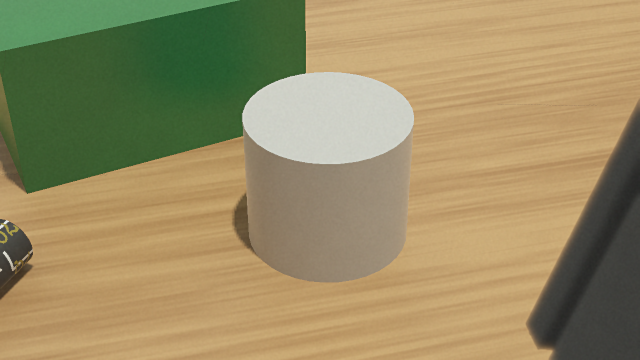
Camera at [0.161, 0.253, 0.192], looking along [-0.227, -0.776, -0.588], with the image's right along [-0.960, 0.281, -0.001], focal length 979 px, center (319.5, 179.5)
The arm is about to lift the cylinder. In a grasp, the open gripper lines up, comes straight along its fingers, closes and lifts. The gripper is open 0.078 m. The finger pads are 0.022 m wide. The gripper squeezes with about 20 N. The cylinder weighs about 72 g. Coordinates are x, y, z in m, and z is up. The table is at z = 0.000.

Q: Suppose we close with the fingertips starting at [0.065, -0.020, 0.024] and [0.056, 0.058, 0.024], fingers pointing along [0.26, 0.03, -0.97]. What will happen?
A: A finger catches its edge, and pushes it aside.
